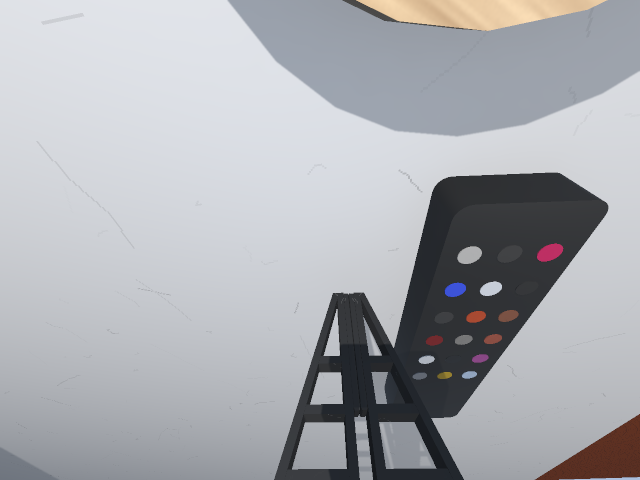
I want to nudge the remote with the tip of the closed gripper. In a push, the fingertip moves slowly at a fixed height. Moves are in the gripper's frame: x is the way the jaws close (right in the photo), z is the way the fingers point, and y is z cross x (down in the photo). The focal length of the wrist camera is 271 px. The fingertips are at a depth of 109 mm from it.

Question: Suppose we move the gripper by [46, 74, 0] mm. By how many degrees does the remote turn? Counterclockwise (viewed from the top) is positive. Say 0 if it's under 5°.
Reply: 15

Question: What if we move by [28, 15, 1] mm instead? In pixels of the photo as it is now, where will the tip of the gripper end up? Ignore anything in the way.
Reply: [411, 317]

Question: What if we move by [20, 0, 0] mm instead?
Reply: [398, 297]

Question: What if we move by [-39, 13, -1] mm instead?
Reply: [254, 321]

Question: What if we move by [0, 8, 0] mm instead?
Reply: [347, 310]

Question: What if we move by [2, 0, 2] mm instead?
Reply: [351, 293]

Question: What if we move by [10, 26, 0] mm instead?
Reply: [366, 334]
